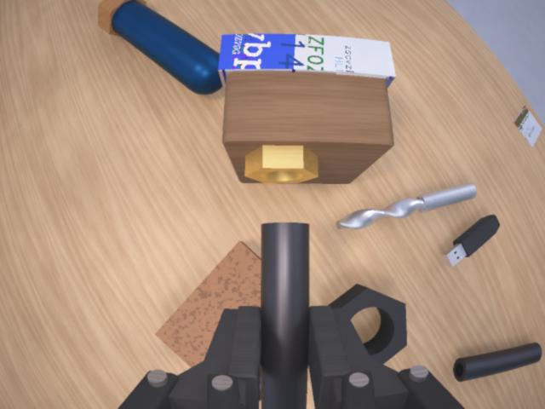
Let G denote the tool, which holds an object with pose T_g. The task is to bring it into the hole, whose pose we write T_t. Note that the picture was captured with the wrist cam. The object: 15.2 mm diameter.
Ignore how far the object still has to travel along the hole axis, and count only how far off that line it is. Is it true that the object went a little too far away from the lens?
No

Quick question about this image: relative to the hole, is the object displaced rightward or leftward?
It's displaced rightward.

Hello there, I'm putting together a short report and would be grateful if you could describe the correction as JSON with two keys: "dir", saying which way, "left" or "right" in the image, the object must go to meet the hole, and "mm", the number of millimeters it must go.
{"dir": "left", "mm": 1}
